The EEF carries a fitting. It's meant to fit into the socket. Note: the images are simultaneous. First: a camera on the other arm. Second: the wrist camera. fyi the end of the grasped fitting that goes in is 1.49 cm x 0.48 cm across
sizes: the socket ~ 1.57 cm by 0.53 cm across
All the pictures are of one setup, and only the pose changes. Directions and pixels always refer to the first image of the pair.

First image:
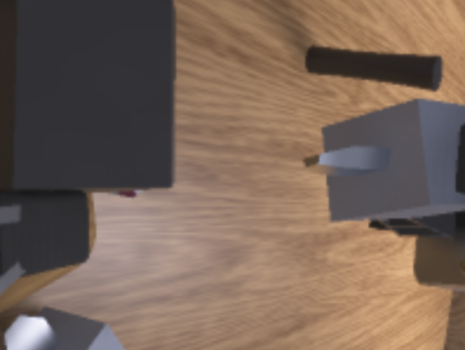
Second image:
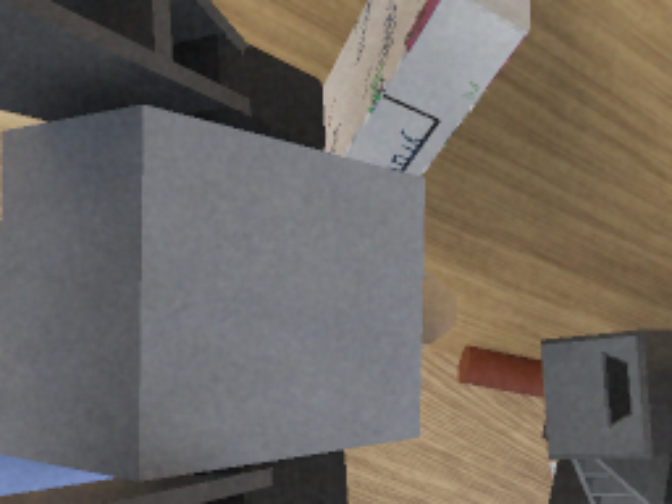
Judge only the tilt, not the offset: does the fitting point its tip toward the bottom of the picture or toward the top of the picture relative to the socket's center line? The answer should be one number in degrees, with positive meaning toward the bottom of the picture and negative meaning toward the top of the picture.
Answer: 0
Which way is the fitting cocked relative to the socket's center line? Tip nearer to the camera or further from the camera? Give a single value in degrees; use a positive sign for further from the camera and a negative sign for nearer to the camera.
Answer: 0
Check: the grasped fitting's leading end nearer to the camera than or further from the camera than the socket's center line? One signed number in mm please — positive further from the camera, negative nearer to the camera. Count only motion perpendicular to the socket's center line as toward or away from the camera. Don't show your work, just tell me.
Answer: 15.7

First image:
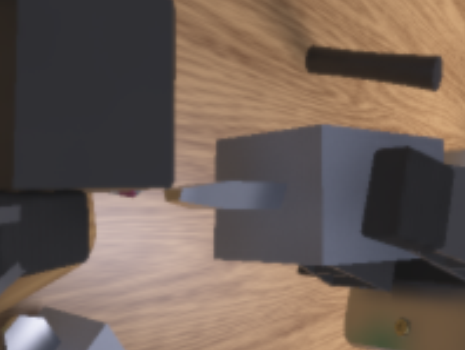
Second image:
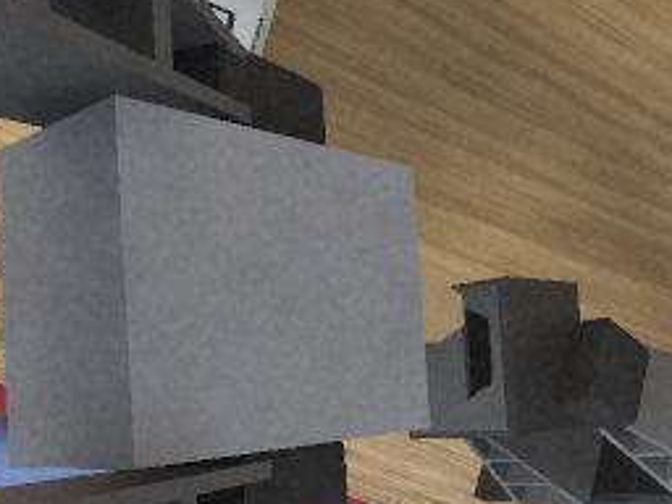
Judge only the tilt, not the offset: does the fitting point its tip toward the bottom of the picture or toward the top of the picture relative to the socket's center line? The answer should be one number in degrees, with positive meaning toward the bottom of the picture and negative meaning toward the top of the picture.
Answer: -1
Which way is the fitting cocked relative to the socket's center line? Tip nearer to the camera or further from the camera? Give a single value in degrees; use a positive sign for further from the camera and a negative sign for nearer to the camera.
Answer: 0
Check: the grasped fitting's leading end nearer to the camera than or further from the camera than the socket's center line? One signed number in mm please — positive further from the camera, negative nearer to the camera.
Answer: 5.8

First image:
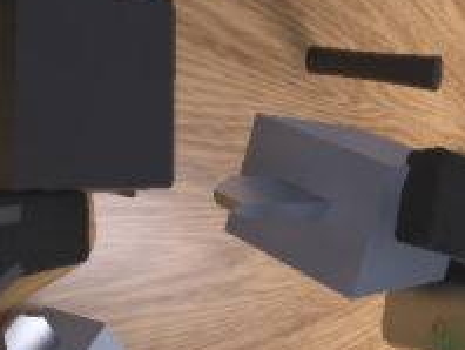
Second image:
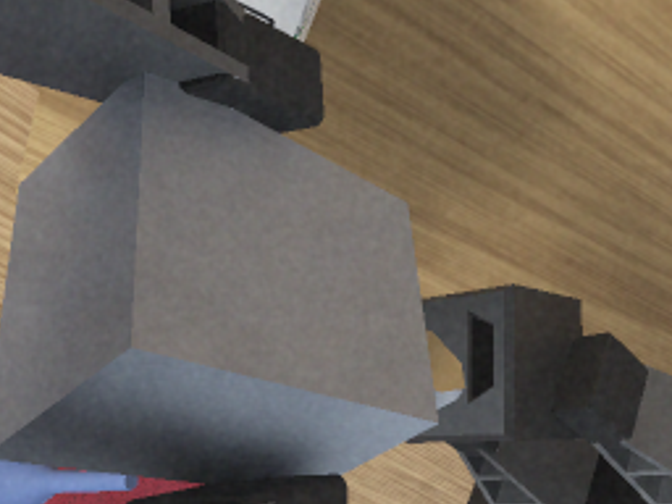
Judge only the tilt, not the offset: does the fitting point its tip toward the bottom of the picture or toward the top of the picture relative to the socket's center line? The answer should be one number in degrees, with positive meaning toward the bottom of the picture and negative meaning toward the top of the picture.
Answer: -1
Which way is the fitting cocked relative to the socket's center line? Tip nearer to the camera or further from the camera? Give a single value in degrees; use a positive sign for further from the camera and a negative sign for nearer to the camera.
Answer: -10
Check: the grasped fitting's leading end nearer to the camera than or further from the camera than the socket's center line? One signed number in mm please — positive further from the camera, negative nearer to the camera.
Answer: -5.8

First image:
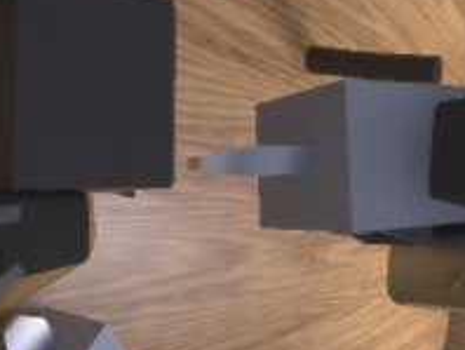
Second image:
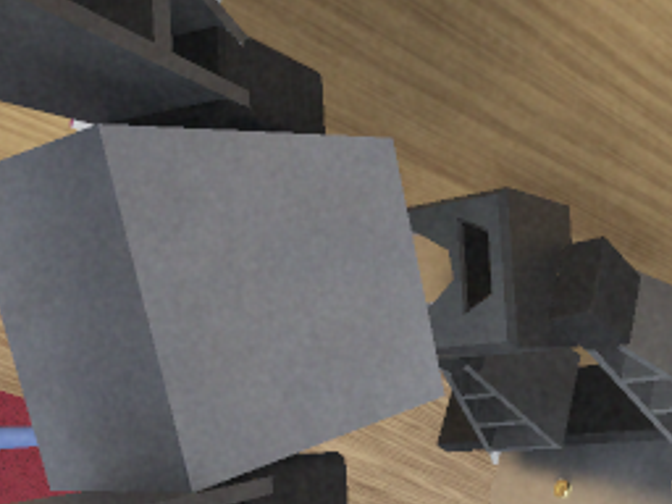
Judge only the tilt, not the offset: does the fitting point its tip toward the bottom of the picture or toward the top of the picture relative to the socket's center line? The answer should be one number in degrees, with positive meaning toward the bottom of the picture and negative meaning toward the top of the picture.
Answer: 3
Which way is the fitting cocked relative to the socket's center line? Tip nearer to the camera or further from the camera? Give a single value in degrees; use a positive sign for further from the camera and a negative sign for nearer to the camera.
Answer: 11
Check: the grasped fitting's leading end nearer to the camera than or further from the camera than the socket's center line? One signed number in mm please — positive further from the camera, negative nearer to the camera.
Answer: -1.8

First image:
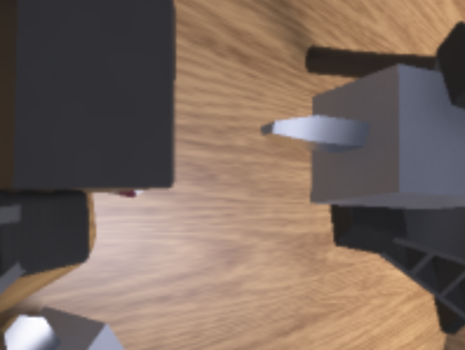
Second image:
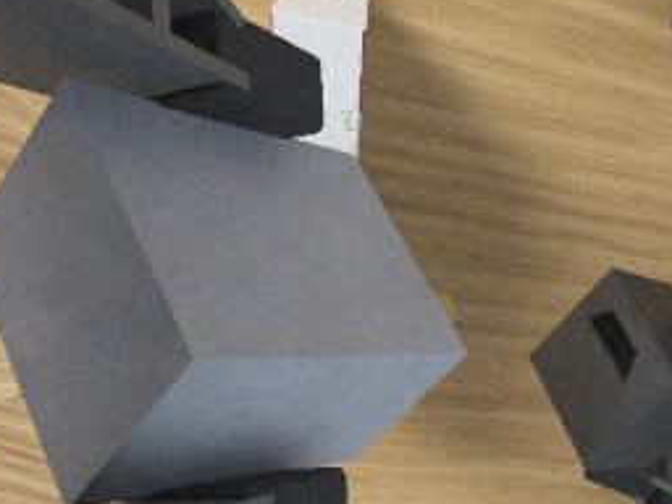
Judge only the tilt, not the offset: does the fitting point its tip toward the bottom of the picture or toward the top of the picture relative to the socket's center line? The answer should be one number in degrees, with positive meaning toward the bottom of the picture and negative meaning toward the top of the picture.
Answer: -2
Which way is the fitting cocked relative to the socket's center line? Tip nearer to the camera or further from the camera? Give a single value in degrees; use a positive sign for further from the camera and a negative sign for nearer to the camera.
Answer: 12
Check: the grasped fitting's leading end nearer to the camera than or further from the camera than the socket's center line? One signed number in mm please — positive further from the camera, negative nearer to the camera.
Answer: 6.4

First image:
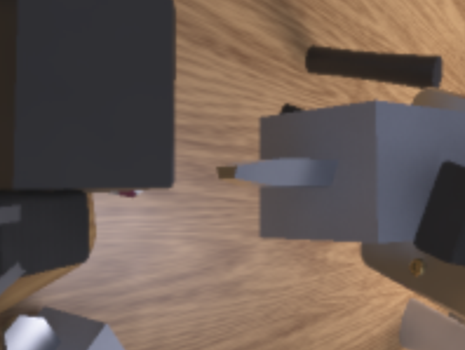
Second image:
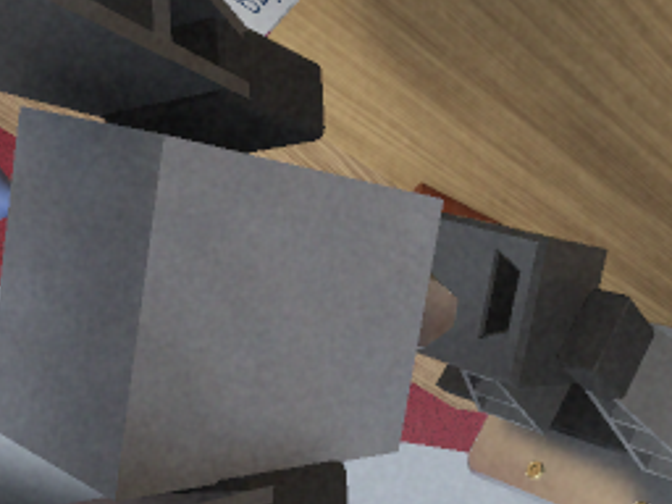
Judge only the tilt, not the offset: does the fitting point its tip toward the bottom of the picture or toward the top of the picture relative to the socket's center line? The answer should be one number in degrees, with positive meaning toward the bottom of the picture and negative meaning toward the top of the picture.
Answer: 0
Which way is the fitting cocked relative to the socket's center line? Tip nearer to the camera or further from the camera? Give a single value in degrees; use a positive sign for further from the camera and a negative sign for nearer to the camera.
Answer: 0
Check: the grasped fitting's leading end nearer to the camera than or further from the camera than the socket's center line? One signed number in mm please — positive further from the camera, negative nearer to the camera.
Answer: -2.6
